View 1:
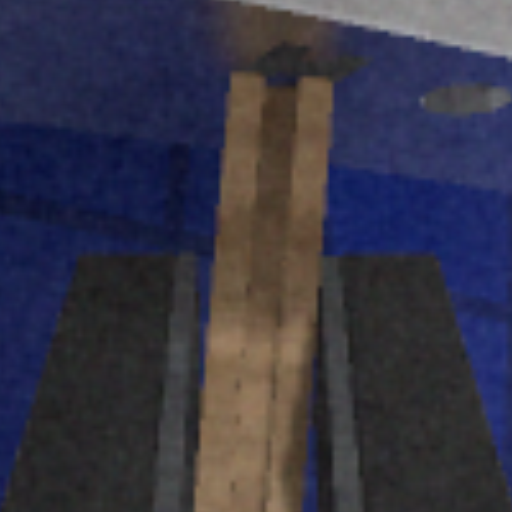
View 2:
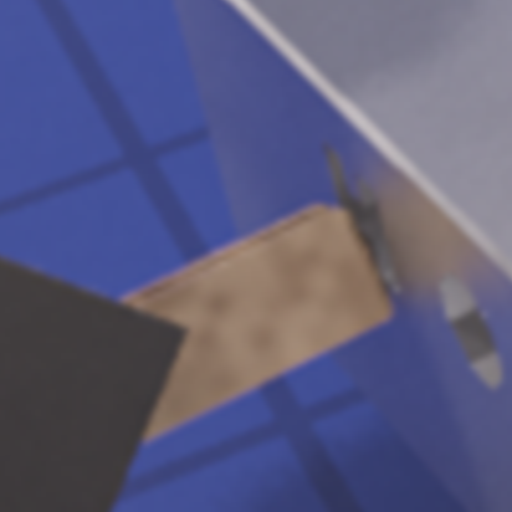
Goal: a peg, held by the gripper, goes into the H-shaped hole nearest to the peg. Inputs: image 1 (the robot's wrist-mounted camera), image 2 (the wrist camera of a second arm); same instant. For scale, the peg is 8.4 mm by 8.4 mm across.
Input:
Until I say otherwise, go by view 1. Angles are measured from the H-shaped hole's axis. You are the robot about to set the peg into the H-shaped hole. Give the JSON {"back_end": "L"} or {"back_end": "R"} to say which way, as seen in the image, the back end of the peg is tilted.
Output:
{"back_end": "L"}
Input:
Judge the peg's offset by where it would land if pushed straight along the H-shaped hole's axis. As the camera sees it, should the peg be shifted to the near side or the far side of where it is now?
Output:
the near side
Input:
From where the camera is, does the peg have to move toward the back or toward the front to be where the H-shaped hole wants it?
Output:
front
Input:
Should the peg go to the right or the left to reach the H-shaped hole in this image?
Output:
The right
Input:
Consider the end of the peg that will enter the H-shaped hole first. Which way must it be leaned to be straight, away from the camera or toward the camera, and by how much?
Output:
Away from the camera, 2°
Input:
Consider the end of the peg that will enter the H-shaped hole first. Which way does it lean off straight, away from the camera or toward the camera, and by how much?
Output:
Toward the camera, 2°
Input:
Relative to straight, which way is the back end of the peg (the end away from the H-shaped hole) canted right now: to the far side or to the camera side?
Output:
Far side
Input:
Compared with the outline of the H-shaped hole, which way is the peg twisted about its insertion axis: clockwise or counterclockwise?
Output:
It's twisted counterclockwise.
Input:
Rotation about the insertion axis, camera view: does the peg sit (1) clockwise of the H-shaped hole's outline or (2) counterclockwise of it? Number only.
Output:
2
